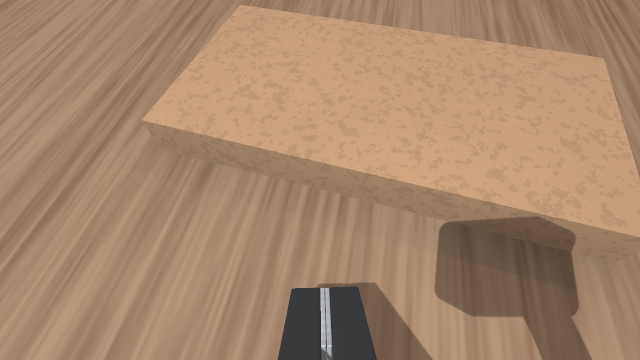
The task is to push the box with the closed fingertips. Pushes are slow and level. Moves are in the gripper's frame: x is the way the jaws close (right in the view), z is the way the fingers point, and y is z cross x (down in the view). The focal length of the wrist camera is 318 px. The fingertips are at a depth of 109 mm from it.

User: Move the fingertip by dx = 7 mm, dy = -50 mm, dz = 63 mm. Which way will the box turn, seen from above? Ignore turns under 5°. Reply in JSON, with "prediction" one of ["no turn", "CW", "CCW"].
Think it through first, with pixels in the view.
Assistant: The push goes from [325, 301] to [335, 127].
In the view, it goes mostly up.
The center of mass is at [383, 103]. Projected to the push's height, it's at [384, 98].
The push's line passes left of the center of mass.
Pushing up, left of the center of mass, turns it clockwise.
Answer: {"prediction": "CW"}
